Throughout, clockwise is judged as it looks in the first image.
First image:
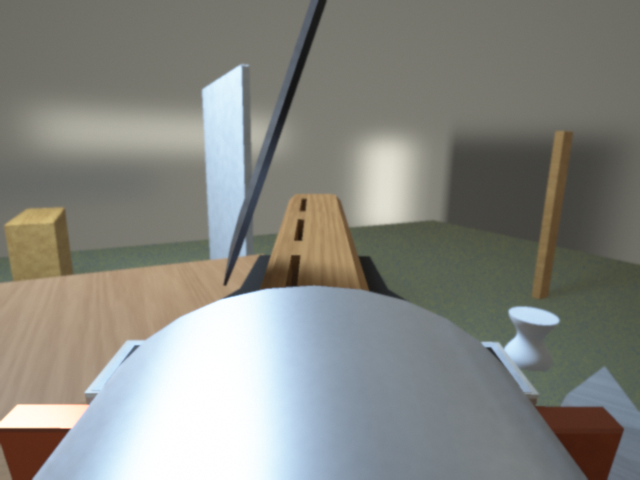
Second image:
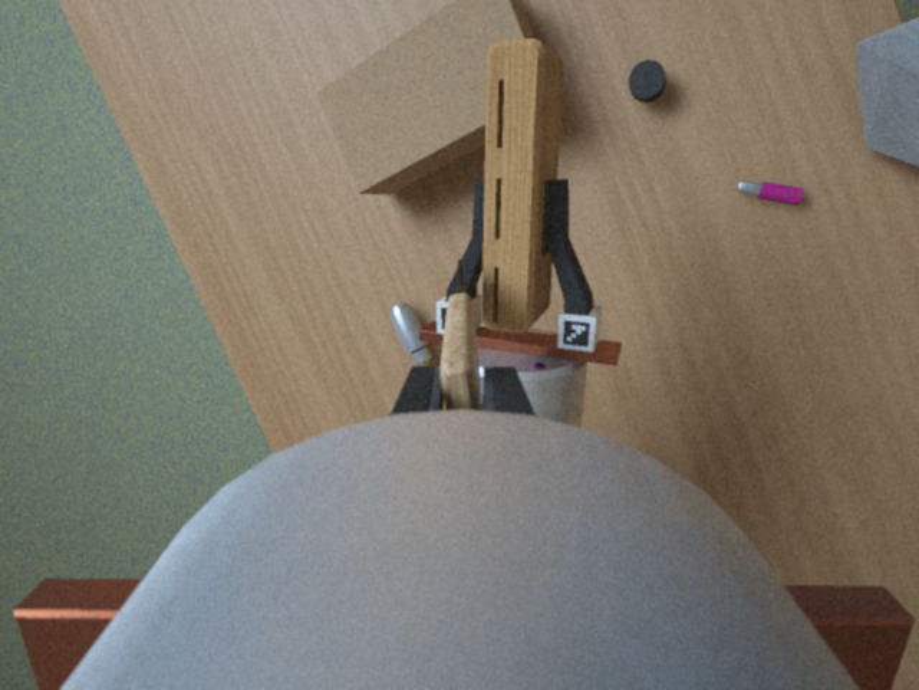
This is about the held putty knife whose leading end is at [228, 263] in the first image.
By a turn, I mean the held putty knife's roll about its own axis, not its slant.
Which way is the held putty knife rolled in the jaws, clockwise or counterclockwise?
Counterclockwise
